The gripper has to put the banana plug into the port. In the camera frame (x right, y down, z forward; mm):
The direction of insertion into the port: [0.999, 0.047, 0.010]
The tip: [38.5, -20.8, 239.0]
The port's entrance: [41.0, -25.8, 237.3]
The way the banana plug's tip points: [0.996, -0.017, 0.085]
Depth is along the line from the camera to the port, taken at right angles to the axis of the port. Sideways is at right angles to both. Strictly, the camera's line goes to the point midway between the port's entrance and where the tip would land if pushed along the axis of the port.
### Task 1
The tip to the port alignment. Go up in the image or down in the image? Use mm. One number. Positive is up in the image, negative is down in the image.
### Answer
5.2

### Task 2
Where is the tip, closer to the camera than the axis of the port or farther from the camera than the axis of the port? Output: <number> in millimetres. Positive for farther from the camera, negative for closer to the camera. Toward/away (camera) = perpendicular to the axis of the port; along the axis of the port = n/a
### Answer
1.1

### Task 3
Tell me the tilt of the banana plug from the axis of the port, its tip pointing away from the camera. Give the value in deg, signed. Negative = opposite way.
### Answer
5

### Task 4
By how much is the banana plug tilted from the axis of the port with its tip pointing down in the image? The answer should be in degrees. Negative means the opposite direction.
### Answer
-3
